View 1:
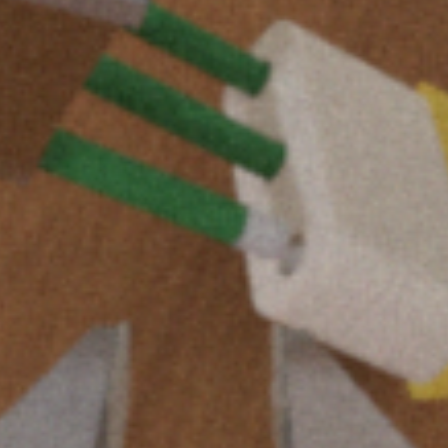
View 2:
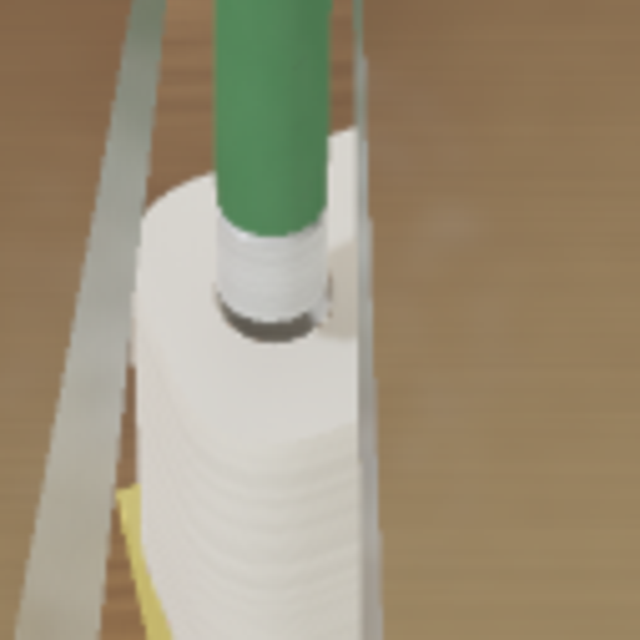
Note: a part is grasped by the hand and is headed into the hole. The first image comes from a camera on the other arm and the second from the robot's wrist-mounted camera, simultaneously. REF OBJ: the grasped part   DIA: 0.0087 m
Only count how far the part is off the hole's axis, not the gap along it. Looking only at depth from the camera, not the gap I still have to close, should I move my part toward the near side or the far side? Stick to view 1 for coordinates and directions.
Toward the far side.
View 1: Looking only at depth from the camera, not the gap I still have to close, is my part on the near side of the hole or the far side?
It's on the near side.
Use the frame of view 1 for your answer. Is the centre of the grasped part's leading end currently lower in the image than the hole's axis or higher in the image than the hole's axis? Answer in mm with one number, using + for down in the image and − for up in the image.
-1
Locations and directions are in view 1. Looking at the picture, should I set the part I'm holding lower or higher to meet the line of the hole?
lower
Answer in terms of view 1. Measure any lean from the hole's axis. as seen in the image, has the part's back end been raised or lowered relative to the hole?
it's been lowered.
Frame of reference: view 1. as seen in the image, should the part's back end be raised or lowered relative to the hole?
it should be raised.
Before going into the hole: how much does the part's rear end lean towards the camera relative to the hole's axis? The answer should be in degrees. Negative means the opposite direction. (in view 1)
-4.3
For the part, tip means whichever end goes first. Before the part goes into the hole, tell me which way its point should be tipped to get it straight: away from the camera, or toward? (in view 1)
Away
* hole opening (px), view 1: [290, 255]
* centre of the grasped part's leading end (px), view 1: [281, 242]
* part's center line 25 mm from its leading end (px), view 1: [172, 198]
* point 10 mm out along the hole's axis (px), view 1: [251, 236]
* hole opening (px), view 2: [275, 291]
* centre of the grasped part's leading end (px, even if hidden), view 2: [271, 286]
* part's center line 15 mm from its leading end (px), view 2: [272, 150]
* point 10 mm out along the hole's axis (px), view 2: [275, 213]
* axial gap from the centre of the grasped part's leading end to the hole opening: 5 mm
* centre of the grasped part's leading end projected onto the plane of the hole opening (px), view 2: [271, 321]
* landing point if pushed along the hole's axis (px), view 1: [299, 251]
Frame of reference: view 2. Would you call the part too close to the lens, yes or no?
Yes
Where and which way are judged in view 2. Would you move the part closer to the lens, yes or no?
No
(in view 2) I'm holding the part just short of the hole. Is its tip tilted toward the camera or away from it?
Toward the camera.
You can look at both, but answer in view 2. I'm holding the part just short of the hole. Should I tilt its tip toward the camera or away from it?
Away from the camera.
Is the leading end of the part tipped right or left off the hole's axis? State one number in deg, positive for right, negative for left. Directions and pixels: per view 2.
0.2
